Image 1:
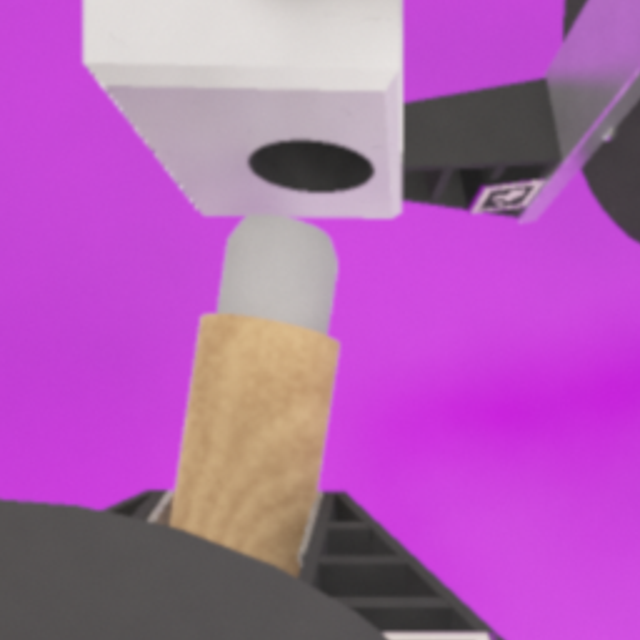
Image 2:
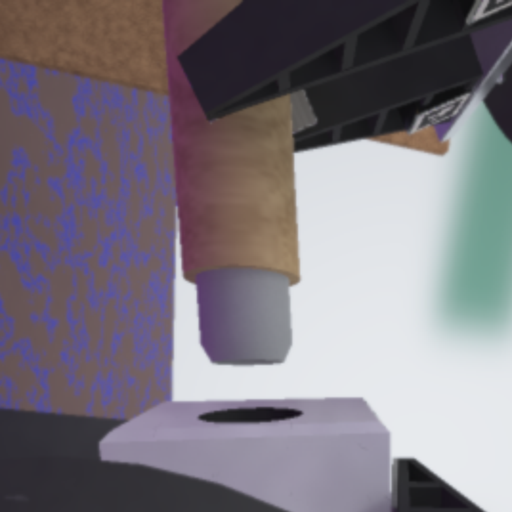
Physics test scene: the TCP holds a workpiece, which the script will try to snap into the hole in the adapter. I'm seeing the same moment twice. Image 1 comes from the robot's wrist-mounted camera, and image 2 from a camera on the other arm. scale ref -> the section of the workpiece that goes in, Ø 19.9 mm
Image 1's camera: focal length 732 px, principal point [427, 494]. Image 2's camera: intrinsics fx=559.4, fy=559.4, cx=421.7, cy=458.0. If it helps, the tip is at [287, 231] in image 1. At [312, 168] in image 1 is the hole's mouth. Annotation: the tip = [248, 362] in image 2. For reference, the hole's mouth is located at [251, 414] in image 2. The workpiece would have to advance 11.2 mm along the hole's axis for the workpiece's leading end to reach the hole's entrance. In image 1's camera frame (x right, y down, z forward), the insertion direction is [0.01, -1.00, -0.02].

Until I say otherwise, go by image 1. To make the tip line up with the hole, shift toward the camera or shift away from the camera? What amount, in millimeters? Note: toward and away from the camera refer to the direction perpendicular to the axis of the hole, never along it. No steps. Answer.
Toward, 1.0 mm
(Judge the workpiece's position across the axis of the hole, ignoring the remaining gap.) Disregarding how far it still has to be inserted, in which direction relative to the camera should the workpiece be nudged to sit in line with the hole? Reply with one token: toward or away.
toward
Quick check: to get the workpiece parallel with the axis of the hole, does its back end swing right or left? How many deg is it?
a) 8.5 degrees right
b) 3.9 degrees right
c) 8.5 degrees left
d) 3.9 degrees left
a
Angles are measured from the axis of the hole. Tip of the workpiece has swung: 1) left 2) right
2
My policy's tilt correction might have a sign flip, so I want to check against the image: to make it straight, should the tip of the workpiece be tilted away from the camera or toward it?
The tip should be tilted away from the camera.
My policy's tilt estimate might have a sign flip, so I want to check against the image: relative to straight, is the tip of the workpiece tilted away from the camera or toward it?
The tip is tilted toward the camera.
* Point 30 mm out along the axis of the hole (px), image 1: [311, 335]
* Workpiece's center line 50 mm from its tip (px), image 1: [245, 504]
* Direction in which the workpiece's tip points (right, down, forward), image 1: [0.16, -0.99, -0.02]
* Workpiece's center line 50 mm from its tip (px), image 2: [233, 130]
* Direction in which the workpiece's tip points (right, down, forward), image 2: [0.04, 1.00, 0.09]
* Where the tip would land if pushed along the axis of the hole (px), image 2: [252, 411]
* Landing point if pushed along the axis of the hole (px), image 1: [287, 169]
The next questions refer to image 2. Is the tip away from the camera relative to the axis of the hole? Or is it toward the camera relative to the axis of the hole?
Away
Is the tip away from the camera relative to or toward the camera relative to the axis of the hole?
Away
